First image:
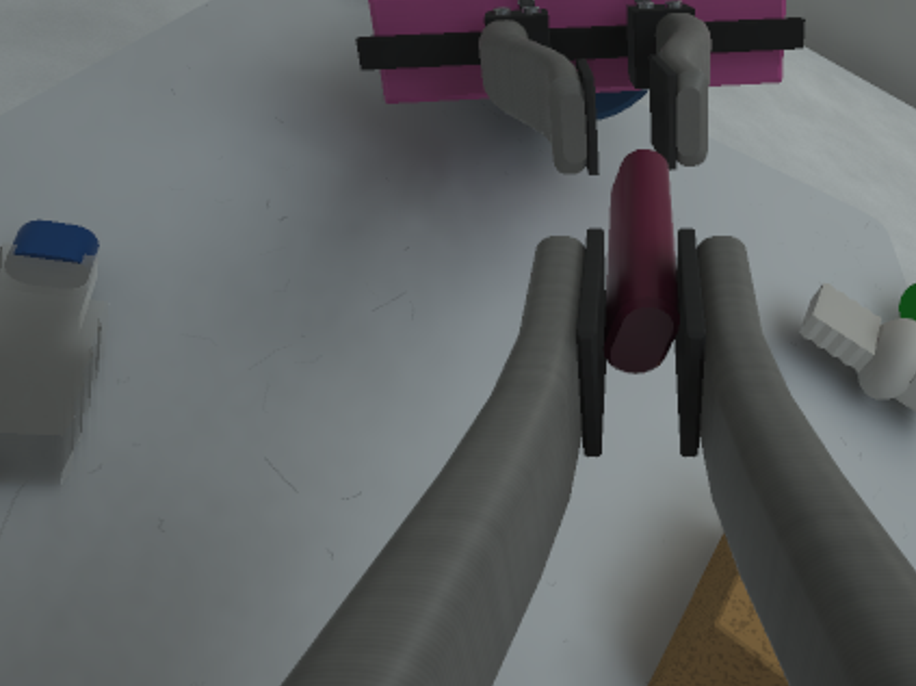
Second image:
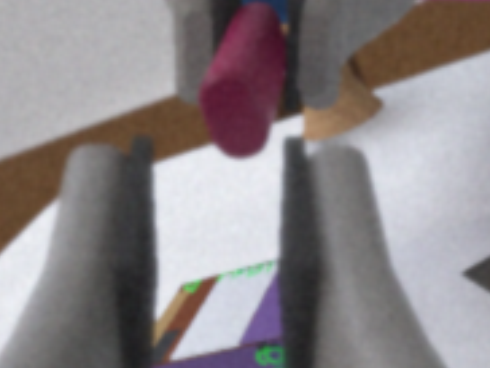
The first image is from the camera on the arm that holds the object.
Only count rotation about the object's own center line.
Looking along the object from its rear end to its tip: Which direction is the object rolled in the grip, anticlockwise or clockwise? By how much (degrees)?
19.1° clockwise
